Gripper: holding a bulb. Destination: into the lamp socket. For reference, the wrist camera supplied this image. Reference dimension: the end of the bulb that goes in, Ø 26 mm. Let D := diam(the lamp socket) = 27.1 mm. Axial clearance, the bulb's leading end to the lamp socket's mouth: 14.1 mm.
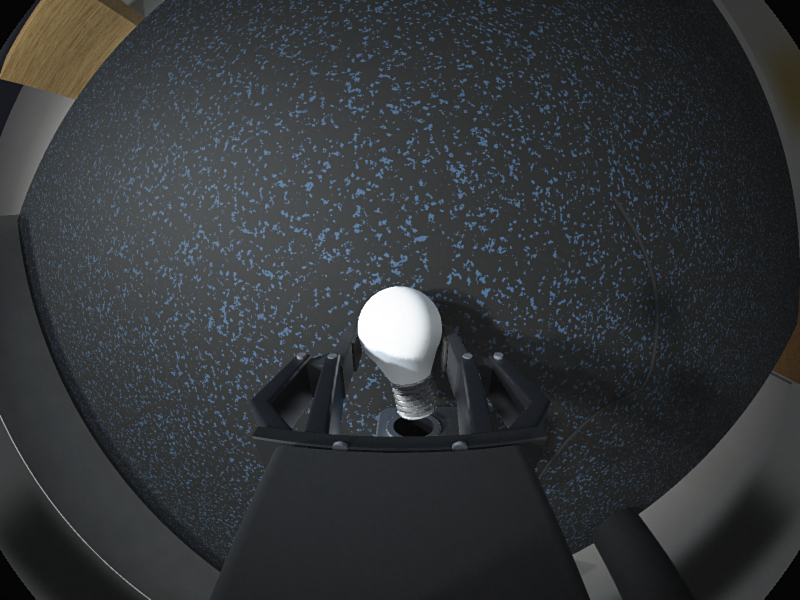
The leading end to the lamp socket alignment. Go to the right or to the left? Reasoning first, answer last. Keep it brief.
Leading end at [417, 409], lamp socket at [413, 425]
Gap along the axis ≈ 14.1 mm
Pushed straight in, it lands at [416, 426]
Its miss has a component of 3.4 px to the right
Scale that way ≈ 1.5 px/mm
Offset = 3.4 / 1.5 = 2.3 mm
=> Left
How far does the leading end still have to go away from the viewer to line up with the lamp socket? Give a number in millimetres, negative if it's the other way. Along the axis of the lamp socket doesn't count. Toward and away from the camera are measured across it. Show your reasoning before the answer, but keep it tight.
Leading end at [417, 409], lamp socket at [413, 425]
Gap along the axis ≈ 14.1 mm
Pushed straight in, it lands at [416, 426]
Its miss has a component of 0.5 px toward the viewer
Scale that way ≈ 0.86 px/mm
Offset = 0.5 / 0.86 = 0.6 mm
=> 0.6
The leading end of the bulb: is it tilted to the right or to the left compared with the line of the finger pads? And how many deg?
Right, 12°
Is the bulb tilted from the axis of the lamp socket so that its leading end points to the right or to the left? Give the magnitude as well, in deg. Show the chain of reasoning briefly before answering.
Leading end at [417, 409]
50 mm back along its center line: [402, 337]
If it were straight, that would be at [419, 336]
The difference has a component of 17.3 px to the left
At about 1.72 px/mm, that's 17.3 / 1.72 = 10.1 mm
Its rear end leans asin(10.1 / 50) = 12° that way, so its leading end points to the right
=> Right, 12°
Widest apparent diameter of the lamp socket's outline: 40 px
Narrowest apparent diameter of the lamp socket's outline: 23 px
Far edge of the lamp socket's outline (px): [413, 414]
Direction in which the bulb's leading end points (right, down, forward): [0.20, 0.96, 0.19]
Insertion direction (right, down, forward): [0.00, 0.98, 0.20]
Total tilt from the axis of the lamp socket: 12°
